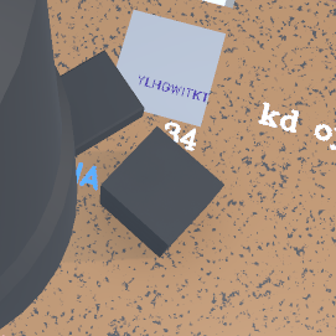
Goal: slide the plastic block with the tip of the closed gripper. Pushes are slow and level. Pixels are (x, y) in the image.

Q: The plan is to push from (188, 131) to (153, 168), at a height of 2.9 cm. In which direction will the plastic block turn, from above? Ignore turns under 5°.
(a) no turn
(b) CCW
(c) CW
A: b
